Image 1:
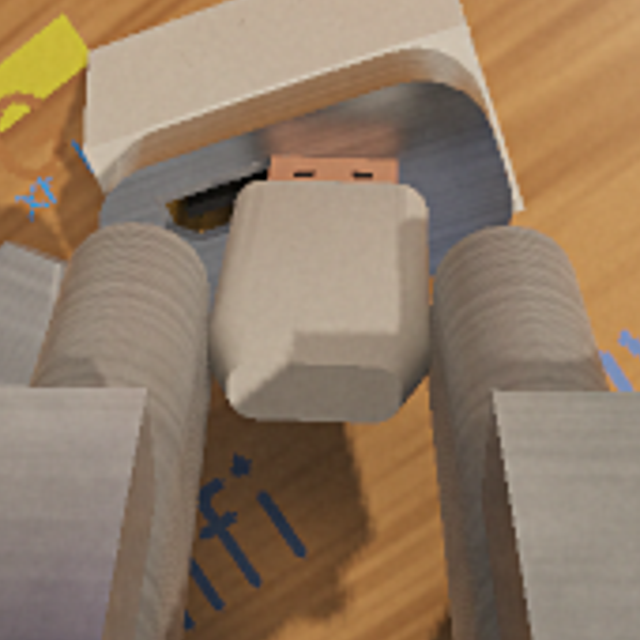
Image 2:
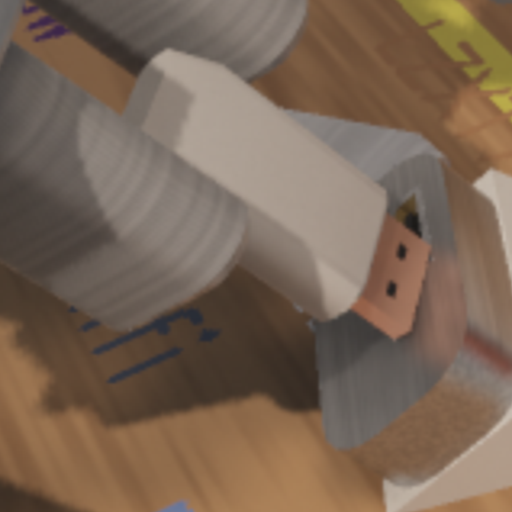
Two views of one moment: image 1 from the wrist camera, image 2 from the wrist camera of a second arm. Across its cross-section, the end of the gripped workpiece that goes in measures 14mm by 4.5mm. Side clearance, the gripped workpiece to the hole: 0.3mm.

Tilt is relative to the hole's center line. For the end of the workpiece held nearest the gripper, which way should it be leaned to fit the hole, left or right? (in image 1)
right

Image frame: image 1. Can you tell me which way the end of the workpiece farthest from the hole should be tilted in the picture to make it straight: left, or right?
Right
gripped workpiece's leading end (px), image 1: (334, 174)
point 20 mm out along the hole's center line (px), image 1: (219, 292)
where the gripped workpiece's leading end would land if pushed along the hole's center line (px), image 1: (334, 173)

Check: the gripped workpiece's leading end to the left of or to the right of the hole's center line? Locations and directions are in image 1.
right

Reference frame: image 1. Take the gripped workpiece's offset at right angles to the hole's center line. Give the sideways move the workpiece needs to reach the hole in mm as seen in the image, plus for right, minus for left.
-11.4 mm

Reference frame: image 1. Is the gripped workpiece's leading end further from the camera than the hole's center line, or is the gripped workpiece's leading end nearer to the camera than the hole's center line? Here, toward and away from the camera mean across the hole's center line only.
nearer

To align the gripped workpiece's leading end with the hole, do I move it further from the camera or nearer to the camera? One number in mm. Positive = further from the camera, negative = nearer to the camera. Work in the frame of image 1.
4.5

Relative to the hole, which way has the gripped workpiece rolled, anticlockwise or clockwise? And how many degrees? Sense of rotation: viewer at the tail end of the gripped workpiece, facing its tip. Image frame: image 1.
clockwise, 20 degrees

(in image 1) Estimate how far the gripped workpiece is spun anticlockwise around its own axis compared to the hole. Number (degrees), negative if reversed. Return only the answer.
-20
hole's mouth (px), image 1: (231, 201)
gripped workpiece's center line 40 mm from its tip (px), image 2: (151, 105)
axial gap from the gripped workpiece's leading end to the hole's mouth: 0.5 mm
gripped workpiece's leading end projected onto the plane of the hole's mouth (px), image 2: (412, 297)
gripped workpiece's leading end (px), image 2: (409, 295)
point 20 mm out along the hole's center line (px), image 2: (288, 151)
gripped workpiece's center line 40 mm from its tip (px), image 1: (315, 384)
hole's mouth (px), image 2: (406, 237)
